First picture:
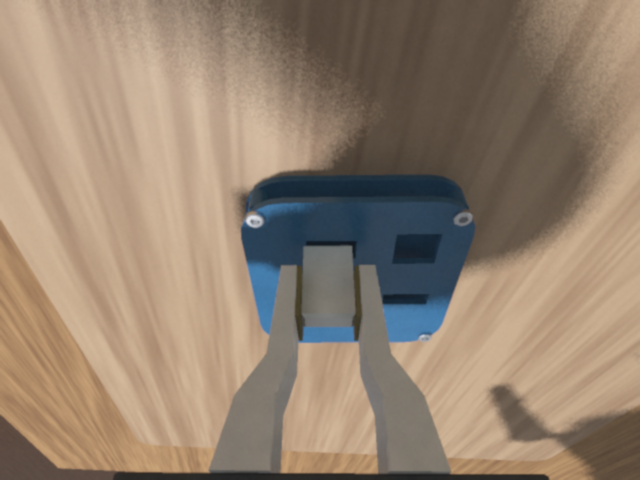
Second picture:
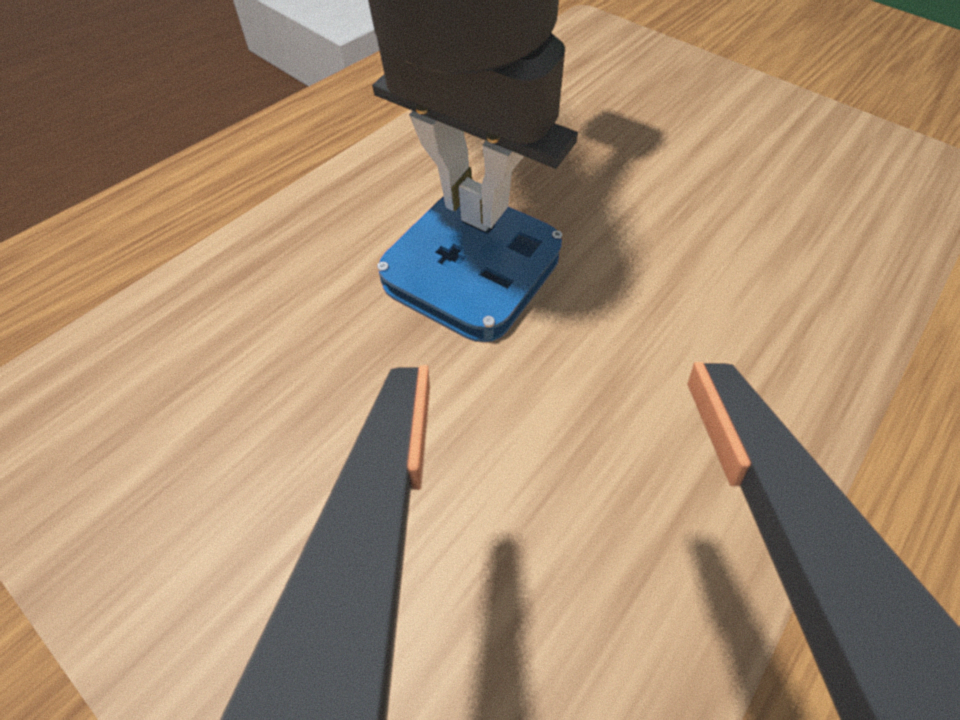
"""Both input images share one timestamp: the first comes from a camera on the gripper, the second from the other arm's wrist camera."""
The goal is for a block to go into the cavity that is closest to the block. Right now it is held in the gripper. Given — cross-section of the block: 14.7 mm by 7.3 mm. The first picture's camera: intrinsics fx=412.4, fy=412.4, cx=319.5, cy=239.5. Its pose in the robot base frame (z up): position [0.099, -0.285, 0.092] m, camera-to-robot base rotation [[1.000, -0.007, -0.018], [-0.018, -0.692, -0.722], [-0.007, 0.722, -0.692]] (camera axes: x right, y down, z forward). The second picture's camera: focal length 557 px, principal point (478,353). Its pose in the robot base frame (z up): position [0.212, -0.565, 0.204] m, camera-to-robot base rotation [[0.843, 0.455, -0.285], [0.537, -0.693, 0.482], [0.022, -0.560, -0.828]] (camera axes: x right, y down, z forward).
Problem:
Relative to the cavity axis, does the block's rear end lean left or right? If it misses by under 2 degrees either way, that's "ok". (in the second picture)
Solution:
left

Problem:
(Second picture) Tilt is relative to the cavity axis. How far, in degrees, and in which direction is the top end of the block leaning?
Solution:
2.8° to the left

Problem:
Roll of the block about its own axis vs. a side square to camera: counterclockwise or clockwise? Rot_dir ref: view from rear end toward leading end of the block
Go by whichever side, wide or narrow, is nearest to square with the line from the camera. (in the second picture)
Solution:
clockwise

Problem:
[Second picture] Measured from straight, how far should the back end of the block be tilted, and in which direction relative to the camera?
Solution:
5.0°, away from the camera

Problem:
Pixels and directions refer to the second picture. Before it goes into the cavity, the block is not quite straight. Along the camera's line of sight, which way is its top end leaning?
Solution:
Toward the camera
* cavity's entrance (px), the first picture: (331,250)
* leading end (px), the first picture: (327,251)
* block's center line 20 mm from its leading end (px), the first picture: (328,307)
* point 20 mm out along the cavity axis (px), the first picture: (332,302)
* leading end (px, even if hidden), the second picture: (477,222)
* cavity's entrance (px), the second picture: (479,223)
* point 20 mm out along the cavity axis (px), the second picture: (480,192)
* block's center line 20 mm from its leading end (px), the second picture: (476,193)
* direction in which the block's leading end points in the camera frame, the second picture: [0.03, 0.49, 0.87]
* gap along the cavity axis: 0.4 mm
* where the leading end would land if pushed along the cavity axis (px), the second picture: (477,222)
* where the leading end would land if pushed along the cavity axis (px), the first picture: (327,250)
